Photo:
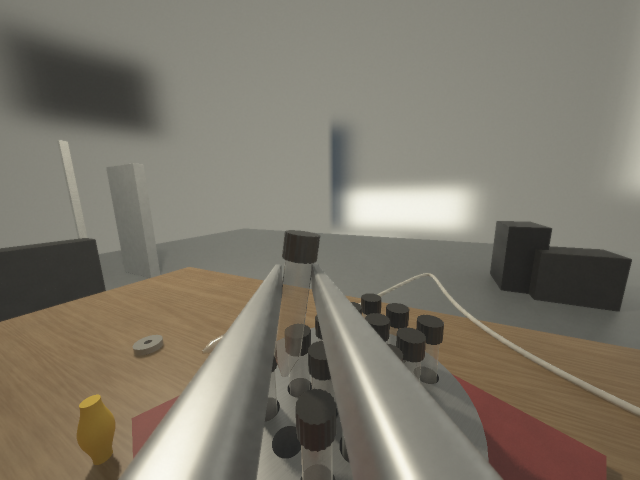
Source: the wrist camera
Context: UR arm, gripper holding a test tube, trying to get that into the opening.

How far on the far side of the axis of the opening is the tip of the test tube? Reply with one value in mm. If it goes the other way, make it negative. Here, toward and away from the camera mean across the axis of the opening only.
6.4
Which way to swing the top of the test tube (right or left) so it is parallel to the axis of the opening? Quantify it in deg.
Left, 9°
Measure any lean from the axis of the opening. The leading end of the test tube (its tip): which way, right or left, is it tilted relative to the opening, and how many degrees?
Left, 9°
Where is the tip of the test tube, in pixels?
(284, 374)
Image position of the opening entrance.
(287, 441)
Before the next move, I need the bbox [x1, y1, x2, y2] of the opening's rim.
[271, 425, 303, 458]
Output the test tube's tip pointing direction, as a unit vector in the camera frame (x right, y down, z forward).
[-0.14, 0.98, 0.16]
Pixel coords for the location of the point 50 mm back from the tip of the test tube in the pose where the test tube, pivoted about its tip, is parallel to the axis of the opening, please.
(280, 292)
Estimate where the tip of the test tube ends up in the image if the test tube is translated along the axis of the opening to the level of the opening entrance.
(287, 430)
